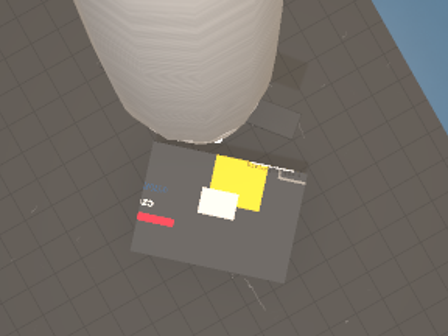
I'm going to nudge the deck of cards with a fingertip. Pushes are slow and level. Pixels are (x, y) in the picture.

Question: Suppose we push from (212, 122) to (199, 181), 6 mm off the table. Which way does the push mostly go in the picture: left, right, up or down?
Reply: down

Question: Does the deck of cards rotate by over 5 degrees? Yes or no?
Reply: Yes
